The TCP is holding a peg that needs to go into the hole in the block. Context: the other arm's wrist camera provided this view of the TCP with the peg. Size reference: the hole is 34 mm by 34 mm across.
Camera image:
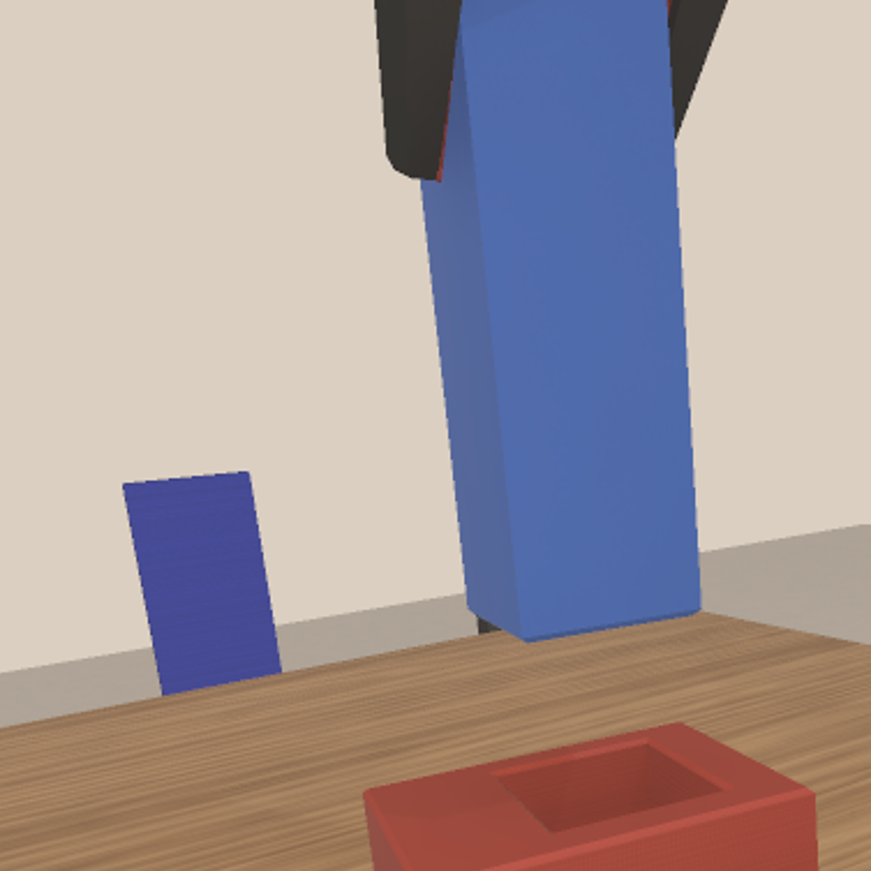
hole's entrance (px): (605, 779)
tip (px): (579, 615)
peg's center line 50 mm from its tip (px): (554, 332)
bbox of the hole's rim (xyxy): [495, 738, 728, 830]
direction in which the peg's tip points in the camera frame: [0.09, 0.97, 0.22]
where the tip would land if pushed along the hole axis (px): (594, 782)
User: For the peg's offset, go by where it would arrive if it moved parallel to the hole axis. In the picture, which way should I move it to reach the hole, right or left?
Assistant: right
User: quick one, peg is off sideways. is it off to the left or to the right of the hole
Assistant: to the left
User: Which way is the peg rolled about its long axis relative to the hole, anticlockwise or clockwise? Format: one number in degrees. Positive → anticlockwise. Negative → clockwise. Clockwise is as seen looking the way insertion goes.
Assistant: 0
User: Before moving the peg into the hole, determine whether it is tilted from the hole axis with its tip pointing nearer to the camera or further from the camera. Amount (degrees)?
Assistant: 0°
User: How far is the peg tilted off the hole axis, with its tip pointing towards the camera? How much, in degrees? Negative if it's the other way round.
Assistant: 0
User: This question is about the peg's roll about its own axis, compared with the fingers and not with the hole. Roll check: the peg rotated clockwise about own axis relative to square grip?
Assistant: yes
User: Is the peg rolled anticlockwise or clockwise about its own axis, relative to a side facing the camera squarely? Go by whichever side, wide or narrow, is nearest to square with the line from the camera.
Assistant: anticlockwise
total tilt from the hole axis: 1°
